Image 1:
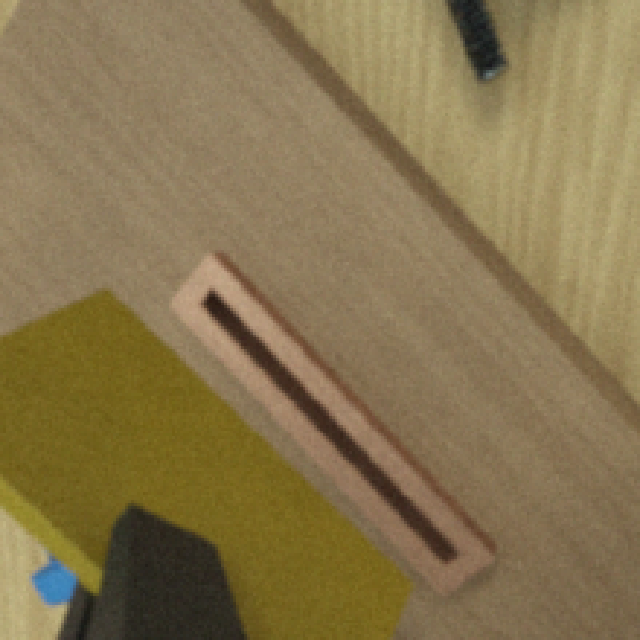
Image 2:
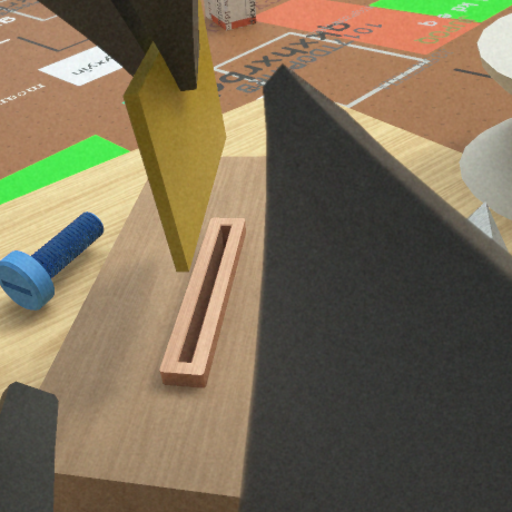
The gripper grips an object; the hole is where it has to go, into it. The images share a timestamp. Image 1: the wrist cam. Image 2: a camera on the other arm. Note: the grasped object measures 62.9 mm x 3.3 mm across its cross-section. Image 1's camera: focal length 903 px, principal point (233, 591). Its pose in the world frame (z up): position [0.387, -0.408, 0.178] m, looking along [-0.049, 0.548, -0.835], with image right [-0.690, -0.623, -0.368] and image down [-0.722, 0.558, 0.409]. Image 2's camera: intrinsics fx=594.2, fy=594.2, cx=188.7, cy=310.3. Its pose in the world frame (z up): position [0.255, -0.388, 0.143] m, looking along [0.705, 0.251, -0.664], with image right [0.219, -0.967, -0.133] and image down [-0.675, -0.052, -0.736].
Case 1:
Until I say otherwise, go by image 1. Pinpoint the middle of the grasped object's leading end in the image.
(258, 445)
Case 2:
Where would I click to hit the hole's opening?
(330, 430)
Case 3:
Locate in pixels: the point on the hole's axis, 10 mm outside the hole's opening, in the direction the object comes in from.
(313, 446)
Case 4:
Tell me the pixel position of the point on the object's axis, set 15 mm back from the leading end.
(219, 484)
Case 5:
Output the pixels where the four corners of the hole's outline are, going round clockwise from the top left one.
(211, 289), (460, 555), (445, 567), (199, 304)
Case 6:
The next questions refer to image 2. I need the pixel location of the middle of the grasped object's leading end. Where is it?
(204, 196)
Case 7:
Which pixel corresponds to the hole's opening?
(207, 284)
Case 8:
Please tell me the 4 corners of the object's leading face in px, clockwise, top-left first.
(216, 138), (226, 137), (189, 272), (176, 272)
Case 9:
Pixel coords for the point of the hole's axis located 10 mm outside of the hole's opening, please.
(203, 258)
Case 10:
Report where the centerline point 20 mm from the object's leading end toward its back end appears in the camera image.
(189, 131)
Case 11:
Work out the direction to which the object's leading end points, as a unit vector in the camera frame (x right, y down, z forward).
[0.21, 0.70, 0.68]
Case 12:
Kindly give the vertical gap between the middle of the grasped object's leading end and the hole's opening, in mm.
27.3
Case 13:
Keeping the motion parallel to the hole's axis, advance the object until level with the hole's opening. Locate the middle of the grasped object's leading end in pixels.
(214, 272)
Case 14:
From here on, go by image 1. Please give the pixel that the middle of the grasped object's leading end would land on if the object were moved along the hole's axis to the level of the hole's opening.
(312, 402)
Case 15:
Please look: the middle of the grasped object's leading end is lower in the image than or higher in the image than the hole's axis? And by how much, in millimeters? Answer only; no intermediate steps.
4.7 mm higher
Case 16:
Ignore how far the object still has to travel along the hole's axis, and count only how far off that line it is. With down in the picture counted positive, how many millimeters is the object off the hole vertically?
-4.7 mm
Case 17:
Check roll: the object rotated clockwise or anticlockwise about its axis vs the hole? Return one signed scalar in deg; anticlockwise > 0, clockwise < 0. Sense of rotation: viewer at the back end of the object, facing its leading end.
1
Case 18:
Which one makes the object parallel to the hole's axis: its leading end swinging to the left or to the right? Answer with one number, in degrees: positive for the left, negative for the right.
0
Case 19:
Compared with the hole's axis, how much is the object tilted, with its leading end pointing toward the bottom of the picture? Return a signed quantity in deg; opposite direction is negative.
-5
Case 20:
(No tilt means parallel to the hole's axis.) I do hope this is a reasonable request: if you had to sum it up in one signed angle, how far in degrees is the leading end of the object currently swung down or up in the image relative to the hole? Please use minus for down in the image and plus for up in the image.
+5°
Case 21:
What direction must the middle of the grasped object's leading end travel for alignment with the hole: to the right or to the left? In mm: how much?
3.5 mm right
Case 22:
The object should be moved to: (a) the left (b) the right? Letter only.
b
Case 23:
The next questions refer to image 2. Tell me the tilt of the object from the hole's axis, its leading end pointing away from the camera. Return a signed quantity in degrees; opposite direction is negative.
2
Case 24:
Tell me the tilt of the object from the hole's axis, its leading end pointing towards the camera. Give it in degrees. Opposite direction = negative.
-2
